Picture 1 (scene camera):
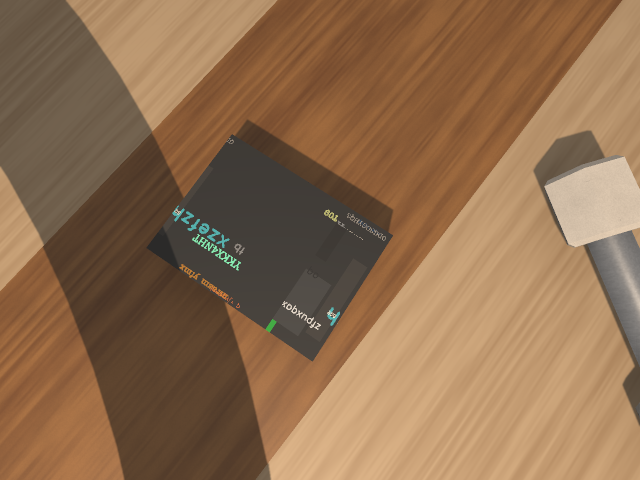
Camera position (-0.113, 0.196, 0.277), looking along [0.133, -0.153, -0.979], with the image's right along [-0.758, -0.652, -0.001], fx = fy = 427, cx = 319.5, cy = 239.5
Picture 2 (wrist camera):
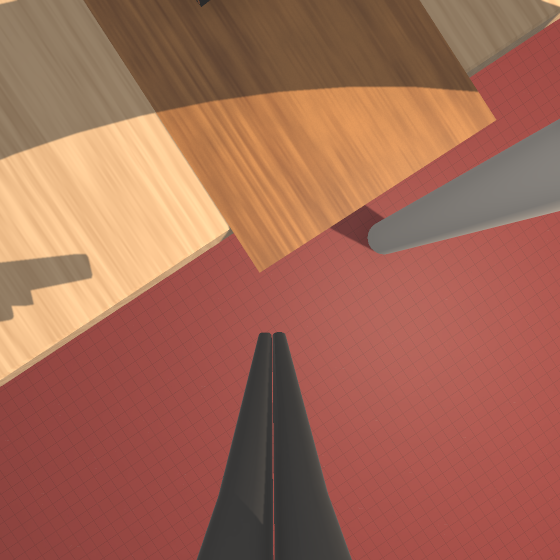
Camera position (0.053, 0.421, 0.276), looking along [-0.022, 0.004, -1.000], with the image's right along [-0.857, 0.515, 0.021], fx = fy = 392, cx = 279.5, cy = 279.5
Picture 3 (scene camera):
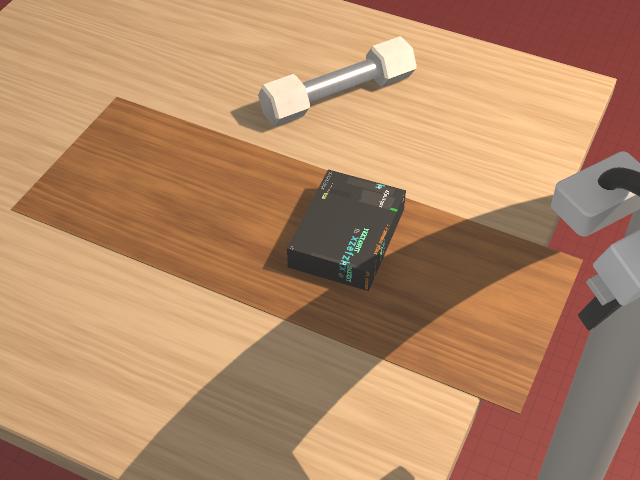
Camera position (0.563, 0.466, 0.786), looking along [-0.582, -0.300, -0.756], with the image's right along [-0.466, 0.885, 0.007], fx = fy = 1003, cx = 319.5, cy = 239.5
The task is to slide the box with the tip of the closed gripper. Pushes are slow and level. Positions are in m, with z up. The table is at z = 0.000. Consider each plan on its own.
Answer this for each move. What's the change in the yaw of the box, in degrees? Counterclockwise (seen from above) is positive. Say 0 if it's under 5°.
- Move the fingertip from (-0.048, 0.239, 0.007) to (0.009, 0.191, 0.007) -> -29
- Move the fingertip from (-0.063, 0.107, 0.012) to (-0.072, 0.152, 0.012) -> -13
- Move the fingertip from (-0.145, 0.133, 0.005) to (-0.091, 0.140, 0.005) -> 12
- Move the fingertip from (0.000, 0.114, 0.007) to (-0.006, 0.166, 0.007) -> 23
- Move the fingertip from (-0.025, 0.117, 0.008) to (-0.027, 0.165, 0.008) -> 26
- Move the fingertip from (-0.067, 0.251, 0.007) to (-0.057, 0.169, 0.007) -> 0
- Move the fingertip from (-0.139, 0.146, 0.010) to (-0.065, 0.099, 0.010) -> 35
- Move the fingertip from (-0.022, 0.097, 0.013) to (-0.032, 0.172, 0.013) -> 28
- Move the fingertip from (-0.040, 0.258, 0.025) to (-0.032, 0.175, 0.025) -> -32
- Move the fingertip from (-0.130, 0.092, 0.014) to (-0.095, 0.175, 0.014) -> -23
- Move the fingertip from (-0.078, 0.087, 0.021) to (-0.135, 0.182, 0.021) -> -39
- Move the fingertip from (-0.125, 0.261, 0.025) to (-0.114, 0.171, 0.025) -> 28
